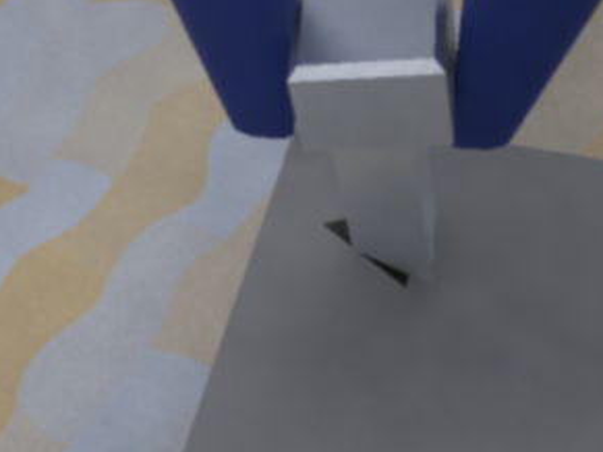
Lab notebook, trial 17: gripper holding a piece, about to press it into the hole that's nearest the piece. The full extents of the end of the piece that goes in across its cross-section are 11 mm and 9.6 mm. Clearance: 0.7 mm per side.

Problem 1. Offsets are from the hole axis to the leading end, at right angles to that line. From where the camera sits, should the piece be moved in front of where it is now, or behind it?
behind
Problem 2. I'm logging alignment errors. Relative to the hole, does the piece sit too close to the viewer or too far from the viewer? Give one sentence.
It sits too close to the viewer.
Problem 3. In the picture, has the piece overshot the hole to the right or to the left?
It has overshot to the right.
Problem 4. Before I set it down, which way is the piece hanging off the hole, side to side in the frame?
Right
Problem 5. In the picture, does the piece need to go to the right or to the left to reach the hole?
It needs to go to the left.
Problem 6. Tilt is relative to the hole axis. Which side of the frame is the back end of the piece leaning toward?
Left
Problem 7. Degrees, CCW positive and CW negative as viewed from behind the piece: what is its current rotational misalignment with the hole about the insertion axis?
10.9°
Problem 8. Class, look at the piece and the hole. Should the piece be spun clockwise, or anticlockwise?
clockwise
